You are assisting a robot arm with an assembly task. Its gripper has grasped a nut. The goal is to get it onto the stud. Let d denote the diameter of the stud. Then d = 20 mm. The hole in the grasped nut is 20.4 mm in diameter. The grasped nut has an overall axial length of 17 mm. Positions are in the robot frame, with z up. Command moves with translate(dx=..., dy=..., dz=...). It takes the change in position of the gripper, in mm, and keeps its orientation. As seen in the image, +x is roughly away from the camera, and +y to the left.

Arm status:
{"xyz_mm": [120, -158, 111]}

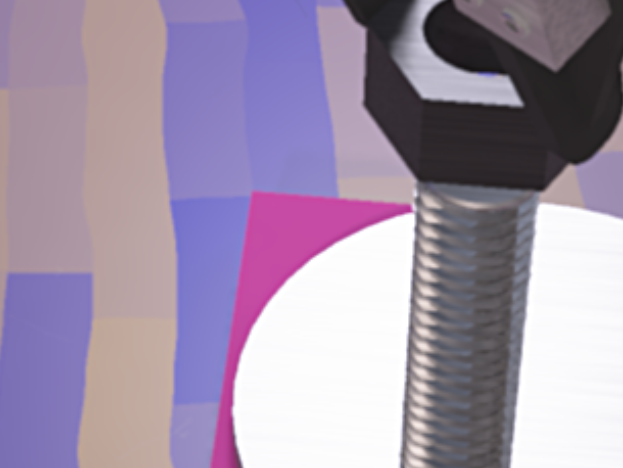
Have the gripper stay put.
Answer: translate(dx=0, dy=0, dz=0)
